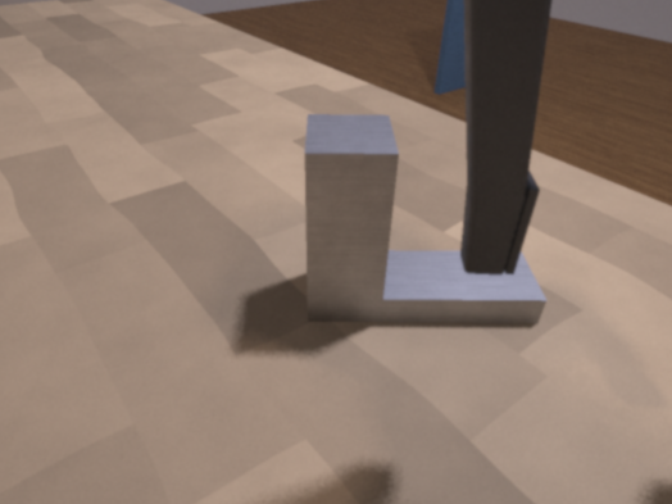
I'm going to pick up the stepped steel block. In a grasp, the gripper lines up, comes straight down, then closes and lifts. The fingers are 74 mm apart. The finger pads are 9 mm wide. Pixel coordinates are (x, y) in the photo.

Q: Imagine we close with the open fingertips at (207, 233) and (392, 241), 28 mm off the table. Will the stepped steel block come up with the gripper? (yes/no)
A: yes
